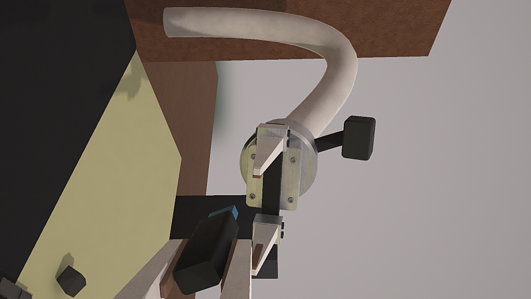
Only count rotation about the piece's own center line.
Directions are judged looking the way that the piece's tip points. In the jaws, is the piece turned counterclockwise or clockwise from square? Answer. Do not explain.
Counterclockwise
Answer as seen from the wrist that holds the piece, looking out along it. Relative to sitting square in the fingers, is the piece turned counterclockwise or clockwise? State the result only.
Counterclockwise
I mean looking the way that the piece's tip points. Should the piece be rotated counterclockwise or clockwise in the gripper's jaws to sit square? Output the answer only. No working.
Clockwise
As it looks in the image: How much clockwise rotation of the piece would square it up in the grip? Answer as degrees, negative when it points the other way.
21
